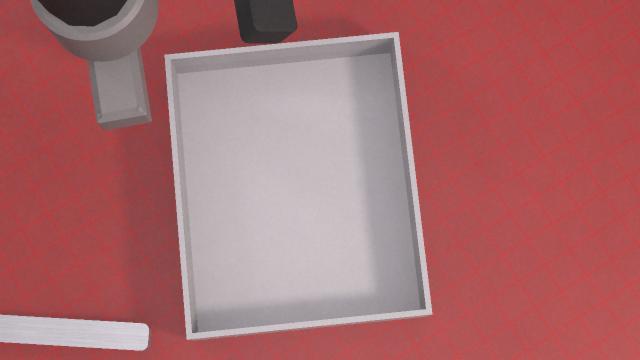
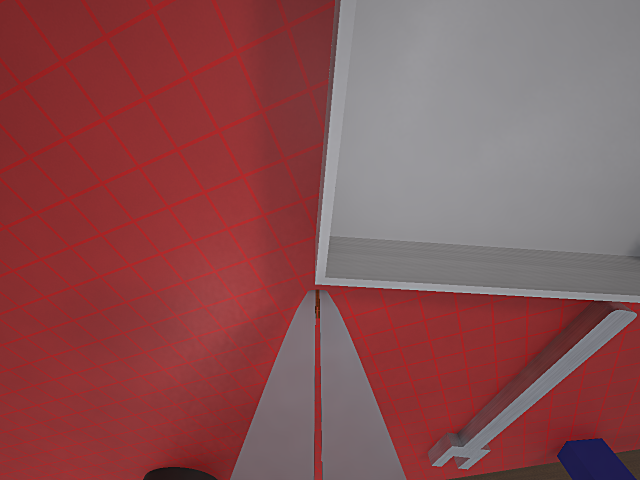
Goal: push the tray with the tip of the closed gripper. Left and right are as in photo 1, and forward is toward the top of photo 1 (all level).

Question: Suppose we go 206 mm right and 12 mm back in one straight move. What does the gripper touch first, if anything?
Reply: The tray
